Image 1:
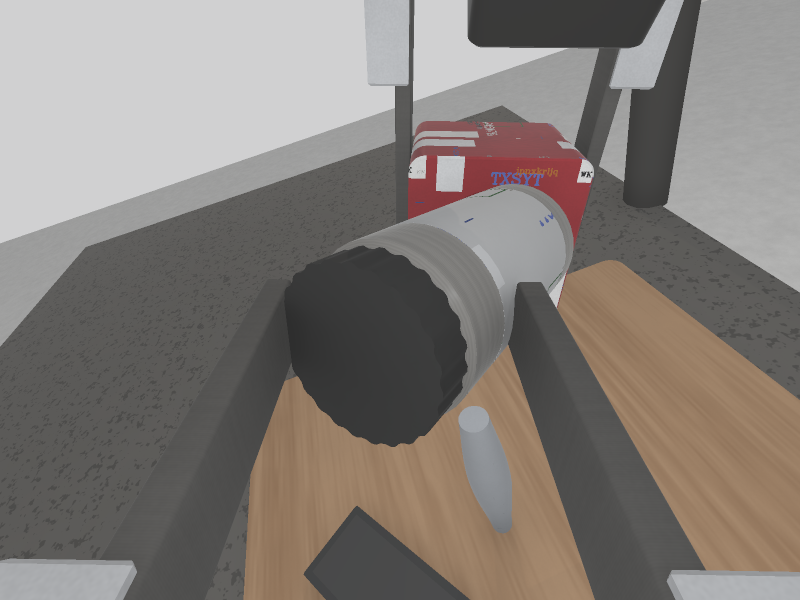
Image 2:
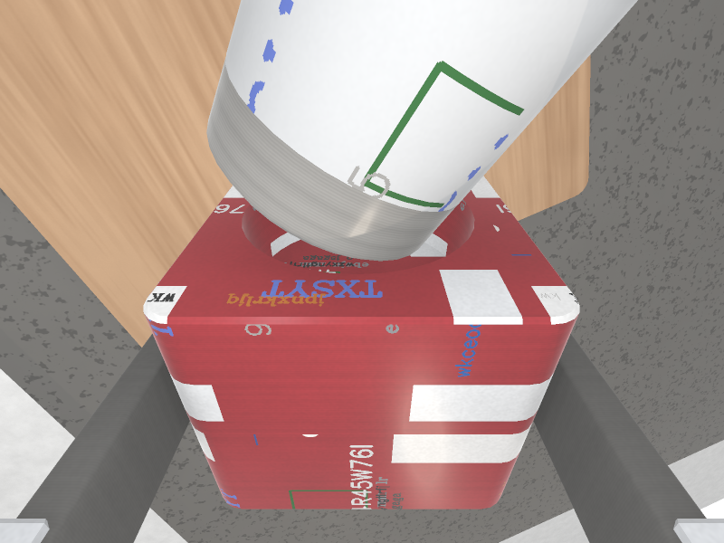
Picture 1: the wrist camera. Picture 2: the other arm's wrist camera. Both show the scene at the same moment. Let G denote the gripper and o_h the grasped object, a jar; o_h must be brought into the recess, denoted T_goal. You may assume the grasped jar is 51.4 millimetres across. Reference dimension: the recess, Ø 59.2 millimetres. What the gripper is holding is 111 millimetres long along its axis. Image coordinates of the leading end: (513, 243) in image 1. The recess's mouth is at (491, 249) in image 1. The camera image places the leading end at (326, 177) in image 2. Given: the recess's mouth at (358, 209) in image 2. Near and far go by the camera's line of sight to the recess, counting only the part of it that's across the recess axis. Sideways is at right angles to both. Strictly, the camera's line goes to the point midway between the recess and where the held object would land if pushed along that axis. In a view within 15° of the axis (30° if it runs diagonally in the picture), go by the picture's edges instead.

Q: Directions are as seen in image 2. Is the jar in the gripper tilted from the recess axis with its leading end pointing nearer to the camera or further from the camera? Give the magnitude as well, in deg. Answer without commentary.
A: 12° further
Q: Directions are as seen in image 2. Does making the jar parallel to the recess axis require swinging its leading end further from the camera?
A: no
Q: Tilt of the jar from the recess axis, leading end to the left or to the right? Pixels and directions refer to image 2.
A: left
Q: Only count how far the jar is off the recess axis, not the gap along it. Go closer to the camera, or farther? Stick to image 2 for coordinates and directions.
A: Farther.
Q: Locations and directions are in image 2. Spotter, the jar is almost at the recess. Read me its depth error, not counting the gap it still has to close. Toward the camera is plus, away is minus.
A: +9.4 mm
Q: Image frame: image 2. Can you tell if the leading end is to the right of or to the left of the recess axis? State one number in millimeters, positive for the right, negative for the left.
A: -7.4
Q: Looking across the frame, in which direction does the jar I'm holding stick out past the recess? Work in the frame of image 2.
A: To the left.
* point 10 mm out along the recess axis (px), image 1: (493, 259)
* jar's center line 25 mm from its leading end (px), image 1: (491, 258)
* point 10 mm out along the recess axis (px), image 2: (358, 172)
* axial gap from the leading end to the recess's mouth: 12.3 mm
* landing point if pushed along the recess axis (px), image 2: (329, 227)
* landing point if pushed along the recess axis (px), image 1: (509, 230)
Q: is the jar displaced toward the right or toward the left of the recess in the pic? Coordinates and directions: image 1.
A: toward the right
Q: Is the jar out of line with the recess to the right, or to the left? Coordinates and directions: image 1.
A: right
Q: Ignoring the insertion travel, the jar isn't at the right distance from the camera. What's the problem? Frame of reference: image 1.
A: It's too close to the camera.
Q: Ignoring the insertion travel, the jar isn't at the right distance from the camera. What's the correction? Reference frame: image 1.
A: Move it farther from the camera.
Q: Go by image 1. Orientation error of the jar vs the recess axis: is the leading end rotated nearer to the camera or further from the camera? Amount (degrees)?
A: 20° further
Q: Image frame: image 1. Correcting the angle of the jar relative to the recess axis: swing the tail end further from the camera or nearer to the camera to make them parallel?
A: further
